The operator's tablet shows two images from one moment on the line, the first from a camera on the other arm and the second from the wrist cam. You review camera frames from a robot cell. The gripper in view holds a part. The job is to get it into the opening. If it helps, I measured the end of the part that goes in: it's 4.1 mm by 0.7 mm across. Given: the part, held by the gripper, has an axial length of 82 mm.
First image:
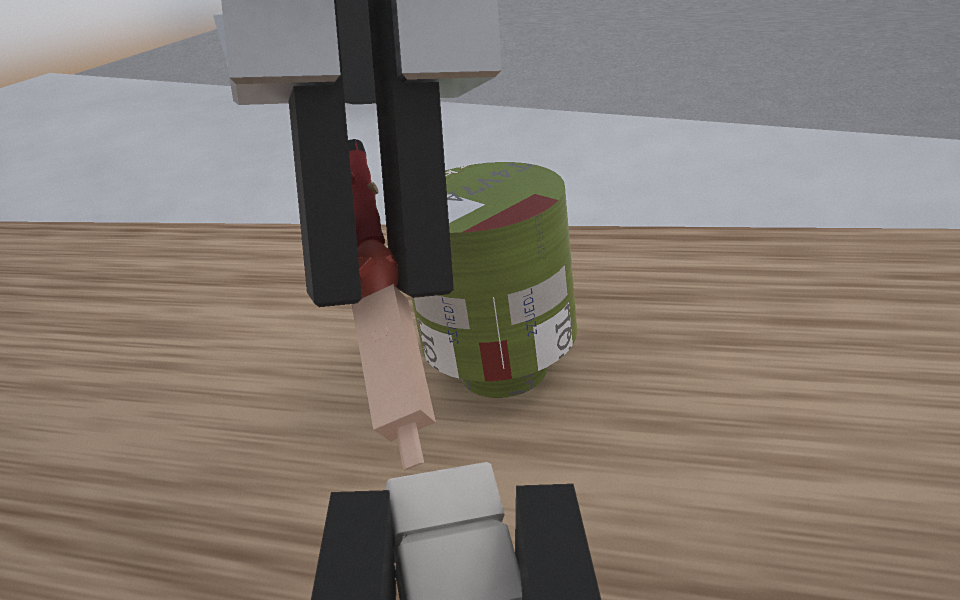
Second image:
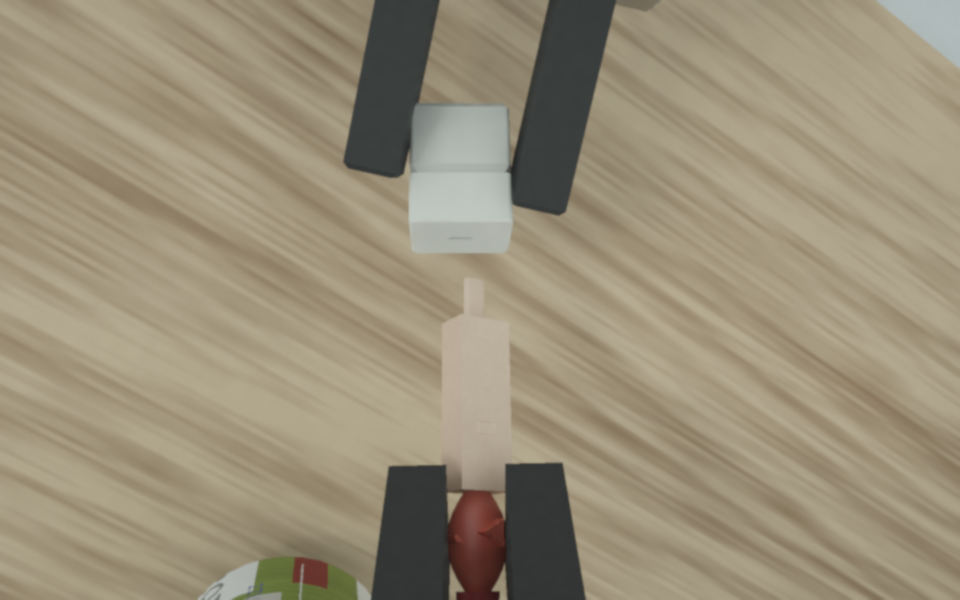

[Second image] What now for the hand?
Twist the part 30 degrees anticlockwise, as seen from its rear end. Move the part 2.4 mm to the left and 4.1 mm toward the viewer. Then guide it straight in.
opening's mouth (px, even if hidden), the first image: (436, 486)
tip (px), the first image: (413, 466)
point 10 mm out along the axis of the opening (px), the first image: (424, 434)
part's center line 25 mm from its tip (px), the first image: (389, 349)
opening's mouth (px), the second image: (460, 238)
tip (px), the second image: (474, 279)
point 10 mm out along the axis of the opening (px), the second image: (461, 291)
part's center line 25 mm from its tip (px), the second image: (476, 419)
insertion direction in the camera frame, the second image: [-0.02, -0.94, 0.33]
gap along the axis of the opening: 6.2 mm
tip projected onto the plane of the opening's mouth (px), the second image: (474, 247)
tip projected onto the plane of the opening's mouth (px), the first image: (419, 499)
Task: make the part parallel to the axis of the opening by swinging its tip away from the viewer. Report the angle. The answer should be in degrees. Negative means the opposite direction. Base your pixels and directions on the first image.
1
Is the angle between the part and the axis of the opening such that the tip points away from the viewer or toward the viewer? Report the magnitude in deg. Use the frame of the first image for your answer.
toward, 1 degree
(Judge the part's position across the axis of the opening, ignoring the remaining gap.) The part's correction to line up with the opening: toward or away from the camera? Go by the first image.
Toward
